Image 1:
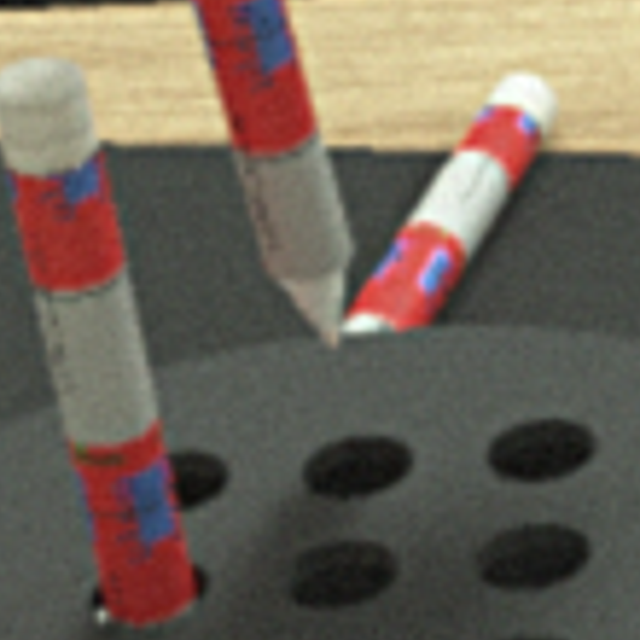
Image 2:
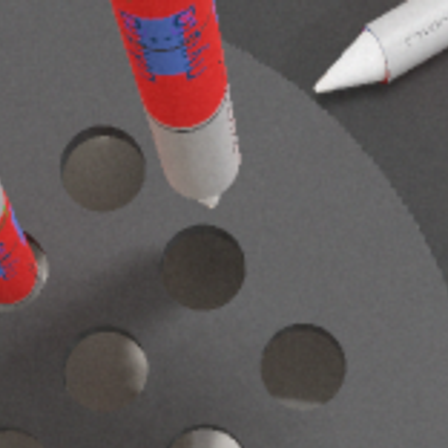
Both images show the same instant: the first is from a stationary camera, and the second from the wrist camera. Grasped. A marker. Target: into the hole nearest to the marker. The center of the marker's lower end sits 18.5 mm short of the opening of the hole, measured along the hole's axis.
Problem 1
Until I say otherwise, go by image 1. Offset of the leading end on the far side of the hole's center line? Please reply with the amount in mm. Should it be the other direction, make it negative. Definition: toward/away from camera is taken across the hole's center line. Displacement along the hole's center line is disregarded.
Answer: 4.0

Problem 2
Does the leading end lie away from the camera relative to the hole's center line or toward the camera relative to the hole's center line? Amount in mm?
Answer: away, 4.0 mm

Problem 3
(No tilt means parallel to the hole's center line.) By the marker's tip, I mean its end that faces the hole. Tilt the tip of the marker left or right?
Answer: Left

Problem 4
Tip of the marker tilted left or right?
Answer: Right

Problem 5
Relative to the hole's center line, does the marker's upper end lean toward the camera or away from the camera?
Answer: toward

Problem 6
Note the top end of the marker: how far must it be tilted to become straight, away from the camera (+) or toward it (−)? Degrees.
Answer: 3°
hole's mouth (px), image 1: (357, 466)
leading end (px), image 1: (333, 344)
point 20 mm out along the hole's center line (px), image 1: (335, 350)
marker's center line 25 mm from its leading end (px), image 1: (293, 201)
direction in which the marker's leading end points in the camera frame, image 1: [0.10, 0.81, 0.57]
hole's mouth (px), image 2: (202, 267)
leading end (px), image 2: (211, 204)
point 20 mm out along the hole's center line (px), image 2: (199, 220)
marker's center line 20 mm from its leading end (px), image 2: (197, 145)
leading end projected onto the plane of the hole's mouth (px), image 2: (213, 249)
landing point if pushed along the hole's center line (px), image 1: (353, 451)

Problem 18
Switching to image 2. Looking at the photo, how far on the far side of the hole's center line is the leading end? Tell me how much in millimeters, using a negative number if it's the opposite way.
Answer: 3.3
